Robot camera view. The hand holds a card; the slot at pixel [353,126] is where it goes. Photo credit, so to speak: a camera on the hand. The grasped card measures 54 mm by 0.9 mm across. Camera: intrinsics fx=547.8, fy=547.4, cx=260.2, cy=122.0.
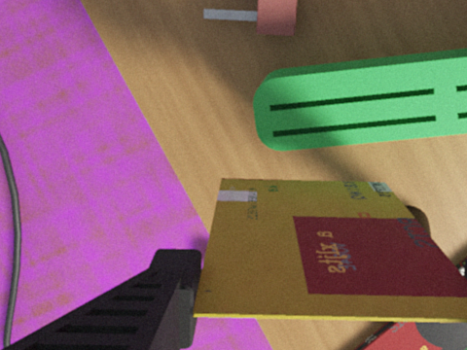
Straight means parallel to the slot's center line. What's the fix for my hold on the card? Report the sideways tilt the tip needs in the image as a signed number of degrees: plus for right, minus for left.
5°
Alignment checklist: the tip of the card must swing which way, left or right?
right
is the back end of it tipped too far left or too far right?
right
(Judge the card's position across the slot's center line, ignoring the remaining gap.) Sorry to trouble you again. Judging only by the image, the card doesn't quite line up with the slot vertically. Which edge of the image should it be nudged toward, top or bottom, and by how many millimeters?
Top, 17 mm
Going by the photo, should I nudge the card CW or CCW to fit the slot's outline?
Nudge it 8° CCW.
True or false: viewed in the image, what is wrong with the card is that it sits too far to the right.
False
